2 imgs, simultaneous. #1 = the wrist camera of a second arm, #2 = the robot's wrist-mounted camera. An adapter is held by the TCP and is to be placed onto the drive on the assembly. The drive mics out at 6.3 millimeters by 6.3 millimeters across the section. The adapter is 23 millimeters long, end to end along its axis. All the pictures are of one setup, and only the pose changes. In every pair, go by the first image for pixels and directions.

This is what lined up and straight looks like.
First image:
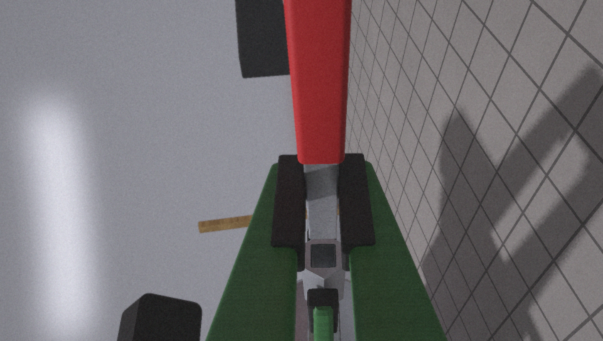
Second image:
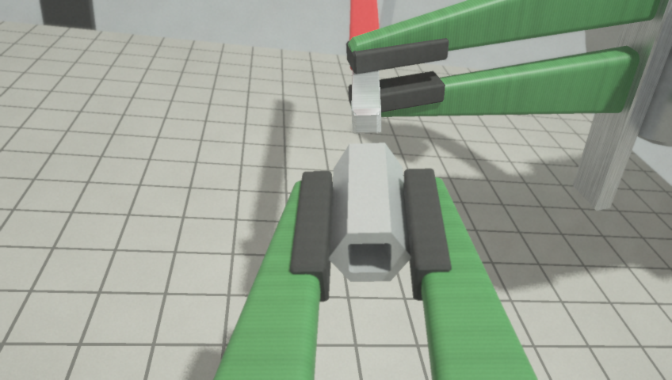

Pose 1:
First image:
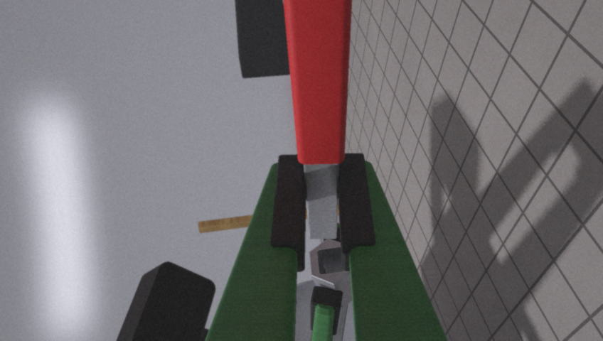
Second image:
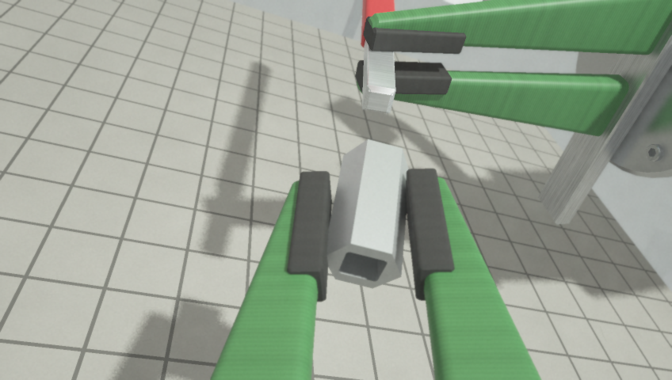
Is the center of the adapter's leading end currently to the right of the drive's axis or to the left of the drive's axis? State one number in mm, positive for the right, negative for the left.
2
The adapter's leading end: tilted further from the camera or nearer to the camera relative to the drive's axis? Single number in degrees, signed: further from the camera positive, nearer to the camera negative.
-5
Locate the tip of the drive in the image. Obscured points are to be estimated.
(322, 228)
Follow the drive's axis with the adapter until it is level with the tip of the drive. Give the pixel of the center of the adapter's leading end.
(331, 228)

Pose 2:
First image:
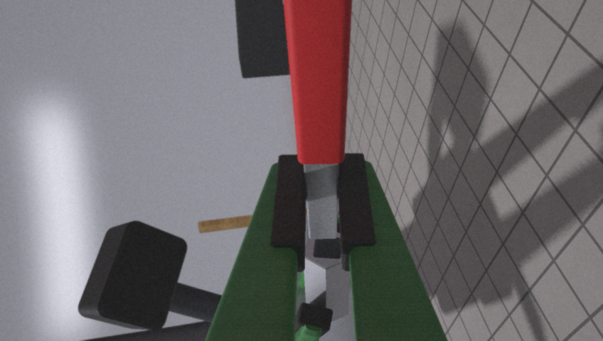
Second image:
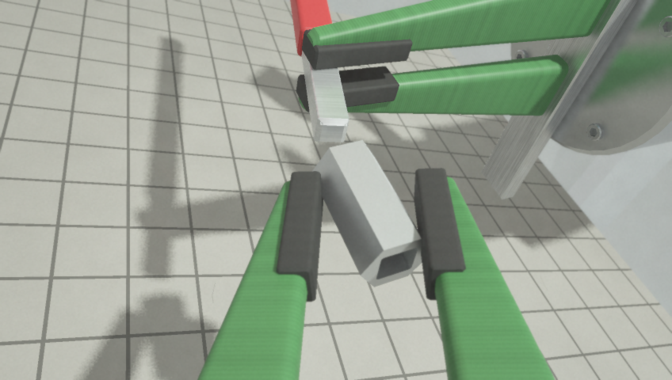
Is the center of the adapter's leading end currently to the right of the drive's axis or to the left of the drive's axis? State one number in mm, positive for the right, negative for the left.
1
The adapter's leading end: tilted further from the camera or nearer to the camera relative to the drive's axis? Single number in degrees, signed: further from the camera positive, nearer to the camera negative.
15
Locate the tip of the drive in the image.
(322, 228)
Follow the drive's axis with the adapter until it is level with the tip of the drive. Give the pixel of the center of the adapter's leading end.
(327, 233)

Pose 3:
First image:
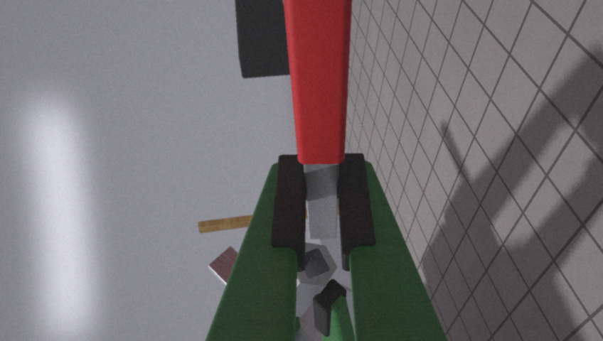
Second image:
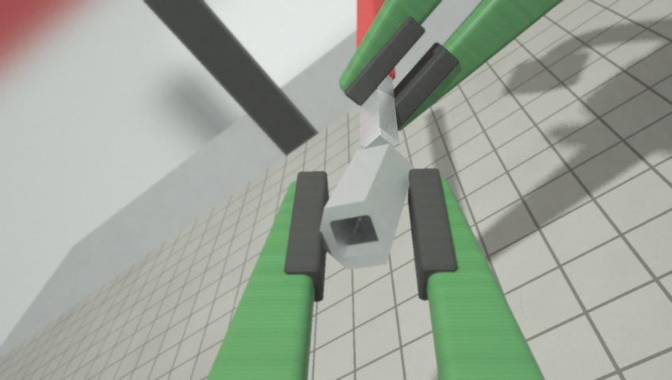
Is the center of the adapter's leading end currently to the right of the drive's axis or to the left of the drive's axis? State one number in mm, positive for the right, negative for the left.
-3
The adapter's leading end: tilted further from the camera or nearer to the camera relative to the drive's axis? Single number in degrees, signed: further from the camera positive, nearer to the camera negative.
1
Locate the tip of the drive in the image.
(322, 228)
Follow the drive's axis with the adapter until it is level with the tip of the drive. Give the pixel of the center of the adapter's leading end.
(311, 238)

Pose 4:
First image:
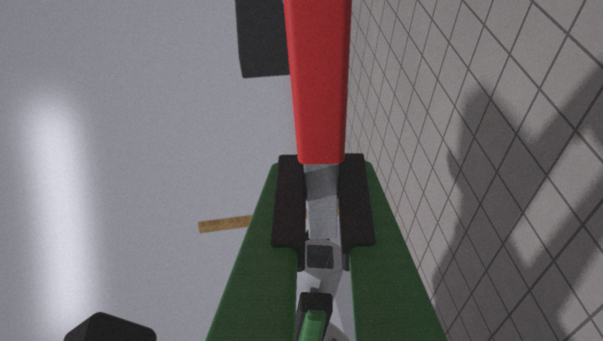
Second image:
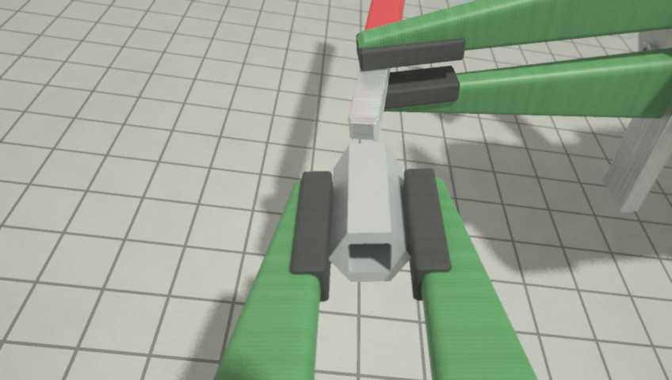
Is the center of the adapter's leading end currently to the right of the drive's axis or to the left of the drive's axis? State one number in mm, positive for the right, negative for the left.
-1
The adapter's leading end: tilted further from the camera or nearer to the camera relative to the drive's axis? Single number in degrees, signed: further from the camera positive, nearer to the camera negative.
8
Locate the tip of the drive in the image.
(322, 228)
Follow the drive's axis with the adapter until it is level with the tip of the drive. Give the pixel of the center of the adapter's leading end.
(319, 237)
